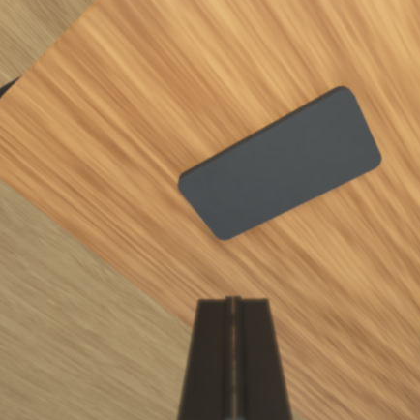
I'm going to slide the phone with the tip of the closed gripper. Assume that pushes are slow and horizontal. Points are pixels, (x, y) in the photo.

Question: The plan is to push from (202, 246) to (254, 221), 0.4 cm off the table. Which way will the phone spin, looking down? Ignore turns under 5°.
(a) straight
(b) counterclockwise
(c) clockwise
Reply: b
